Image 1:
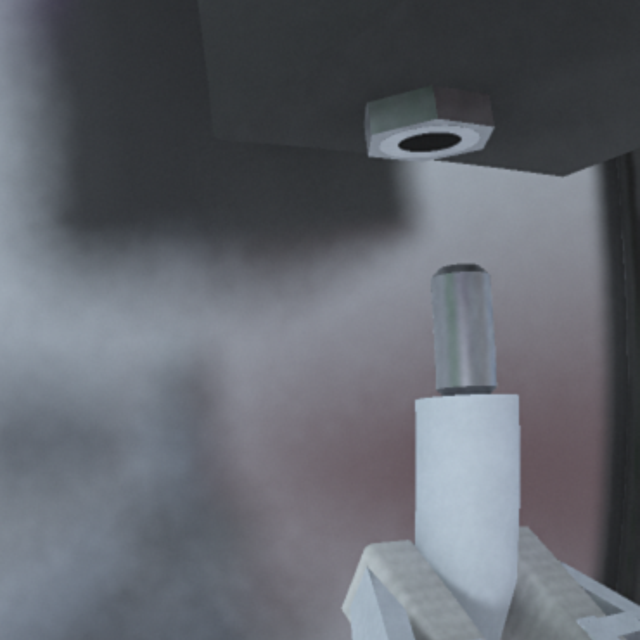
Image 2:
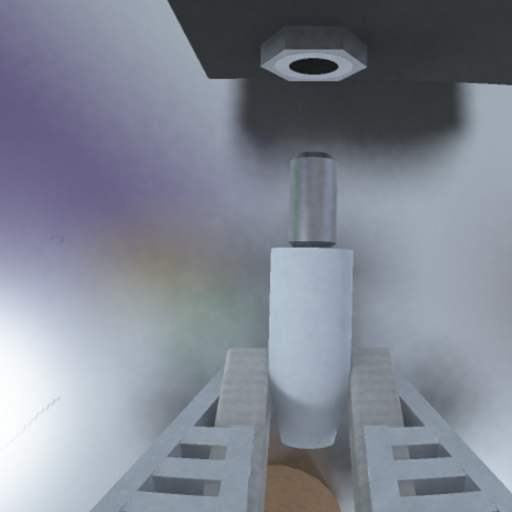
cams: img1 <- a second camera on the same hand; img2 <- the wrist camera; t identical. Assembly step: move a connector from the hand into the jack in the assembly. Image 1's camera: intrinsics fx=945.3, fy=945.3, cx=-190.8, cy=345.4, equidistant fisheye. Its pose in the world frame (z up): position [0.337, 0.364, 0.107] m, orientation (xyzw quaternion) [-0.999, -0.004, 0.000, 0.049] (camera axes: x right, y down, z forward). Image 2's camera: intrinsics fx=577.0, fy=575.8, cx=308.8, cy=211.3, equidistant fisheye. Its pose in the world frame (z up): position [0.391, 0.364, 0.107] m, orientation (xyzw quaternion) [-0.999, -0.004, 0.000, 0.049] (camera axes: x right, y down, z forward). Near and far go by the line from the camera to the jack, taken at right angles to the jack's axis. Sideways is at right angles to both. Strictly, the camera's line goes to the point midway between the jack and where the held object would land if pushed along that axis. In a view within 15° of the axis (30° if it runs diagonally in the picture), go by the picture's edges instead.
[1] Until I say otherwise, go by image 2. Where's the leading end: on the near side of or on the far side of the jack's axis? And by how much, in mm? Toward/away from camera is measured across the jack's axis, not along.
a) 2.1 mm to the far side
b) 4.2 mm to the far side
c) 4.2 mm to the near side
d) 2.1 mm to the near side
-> d

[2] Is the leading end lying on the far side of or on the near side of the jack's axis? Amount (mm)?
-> 2.1 mm to the near side

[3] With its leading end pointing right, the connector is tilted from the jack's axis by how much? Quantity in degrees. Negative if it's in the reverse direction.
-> 1

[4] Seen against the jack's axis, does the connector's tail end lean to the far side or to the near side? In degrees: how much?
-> 1° to the near side
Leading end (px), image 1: (459, 268)
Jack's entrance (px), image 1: (429, 142)
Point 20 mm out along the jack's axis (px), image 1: (450, 367)
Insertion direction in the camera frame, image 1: [0.01, -1.00, 0.10]
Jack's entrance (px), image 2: (313, 66)
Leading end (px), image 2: (314, 155)
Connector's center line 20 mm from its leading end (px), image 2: (310, 328)
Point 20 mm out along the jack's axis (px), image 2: (312, 227)
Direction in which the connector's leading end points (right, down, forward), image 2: [0.02, -0.99, 0.12]
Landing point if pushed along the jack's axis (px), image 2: (314, 60)
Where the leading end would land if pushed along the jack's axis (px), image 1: (443, 135)
